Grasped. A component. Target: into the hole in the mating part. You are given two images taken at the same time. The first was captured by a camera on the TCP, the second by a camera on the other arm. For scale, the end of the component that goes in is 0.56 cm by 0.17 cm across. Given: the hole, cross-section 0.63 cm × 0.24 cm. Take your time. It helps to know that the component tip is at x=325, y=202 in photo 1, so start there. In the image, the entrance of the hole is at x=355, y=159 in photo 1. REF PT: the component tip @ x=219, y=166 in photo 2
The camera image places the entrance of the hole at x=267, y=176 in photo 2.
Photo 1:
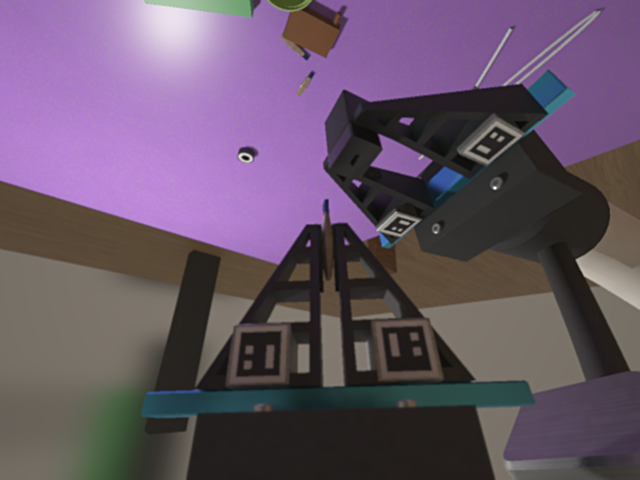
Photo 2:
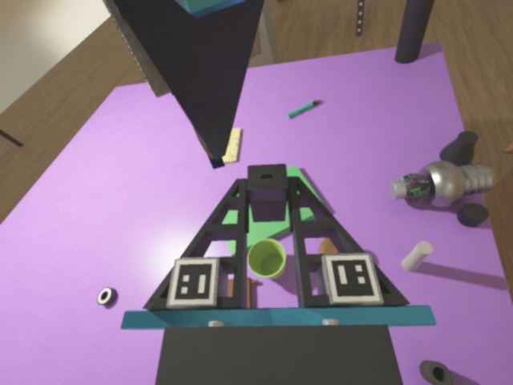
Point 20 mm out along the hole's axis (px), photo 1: x=361, y=197
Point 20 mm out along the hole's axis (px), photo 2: x=265, y=144
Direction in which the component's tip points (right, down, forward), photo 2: [0.11, 0.55, 0.83]
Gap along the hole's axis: 5.4 mm
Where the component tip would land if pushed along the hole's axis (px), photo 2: x=221, y=174
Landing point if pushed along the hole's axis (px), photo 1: x=324, y=193
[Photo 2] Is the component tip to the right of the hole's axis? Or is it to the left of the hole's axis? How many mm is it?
20.5 mm left
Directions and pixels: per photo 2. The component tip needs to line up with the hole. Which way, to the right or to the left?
Right
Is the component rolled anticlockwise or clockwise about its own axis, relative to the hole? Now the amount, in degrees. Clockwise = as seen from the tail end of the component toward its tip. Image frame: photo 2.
14 deg anticlockwise
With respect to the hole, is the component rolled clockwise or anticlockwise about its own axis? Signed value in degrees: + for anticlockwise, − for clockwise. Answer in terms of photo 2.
14
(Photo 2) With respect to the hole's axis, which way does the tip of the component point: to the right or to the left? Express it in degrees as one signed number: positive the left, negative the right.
-3
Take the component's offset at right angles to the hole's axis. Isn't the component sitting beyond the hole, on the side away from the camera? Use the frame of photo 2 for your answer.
Yes
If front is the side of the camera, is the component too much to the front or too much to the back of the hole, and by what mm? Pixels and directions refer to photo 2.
Too much to the back, 5.8 mm.
